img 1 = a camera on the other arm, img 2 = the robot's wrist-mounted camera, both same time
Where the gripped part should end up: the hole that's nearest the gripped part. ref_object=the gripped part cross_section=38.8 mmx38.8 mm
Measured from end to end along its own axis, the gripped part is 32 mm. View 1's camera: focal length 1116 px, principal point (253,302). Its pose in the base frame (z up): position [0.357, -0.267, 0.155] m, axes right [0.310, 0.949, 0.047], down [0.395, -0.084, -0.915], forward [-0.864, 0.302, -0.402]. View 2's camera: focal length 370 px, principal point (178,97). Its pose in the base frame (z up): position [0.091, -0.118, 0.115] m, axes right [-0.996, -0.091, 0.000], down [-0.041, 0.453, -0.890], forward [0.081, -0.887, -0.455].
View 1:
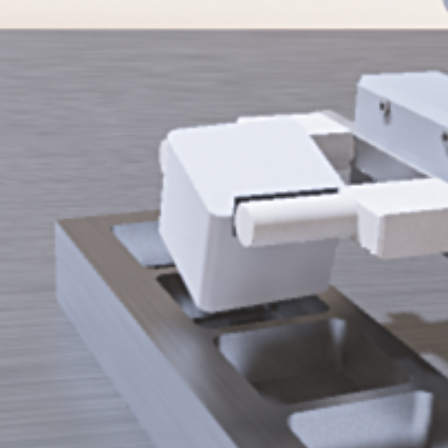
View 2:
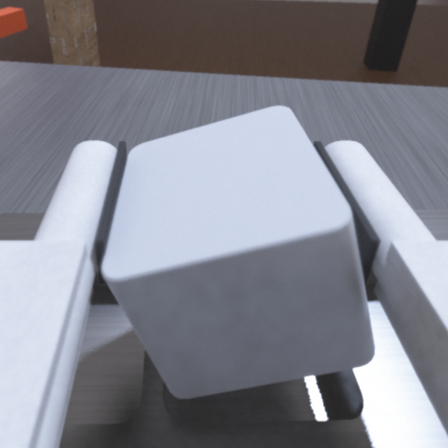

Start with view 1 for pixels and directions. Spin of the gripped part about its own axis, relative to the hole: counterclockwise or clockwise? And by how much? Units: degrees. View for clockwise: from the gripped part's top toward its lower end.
Clockwise, 1°
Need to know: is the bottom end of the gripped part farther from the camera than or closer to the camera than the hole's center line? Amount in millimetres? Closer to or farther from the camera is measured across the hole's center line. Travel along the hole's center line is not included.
Closer, 0.2 mm
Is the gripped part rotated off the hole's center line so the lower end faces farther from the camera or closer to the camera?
Farther
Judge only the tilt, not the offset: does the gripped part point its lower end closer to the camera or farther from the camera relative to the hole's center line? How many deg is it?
Farther, 18°
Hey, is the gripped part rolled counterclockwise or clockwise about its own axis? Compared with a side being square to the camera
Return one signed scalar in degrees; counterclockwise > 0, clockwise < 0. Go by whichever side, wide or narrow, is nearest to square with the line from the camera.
+27
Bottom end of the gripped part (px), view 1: (242,258)
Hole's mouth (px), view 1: (240,292)
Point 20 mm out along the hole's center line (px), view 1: (244,226)
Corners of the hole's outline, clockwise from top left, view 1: (151,275), (274,260), (335,311), (201,330)
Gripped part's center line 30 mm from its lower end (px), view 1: (256,170)
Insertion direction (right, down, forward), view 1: [-0.05, 0.91, 0.40]
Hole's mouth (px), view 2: (248,317)
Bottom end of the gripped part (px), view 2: (252,287)
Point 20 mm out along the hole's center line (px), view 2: (256,258)
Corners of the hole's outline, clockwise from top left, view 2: (165,248), (305,247), (372,419), (162,422)
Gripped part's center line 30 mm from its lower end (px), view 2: (215,183)
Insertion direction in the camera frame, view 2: [0.00, 0.89, 0.46]
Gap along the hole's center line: 10.7 mm
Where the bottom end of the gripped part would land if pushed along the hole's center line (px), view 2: (247,317)
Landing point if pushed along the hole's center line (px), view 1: (241,293)
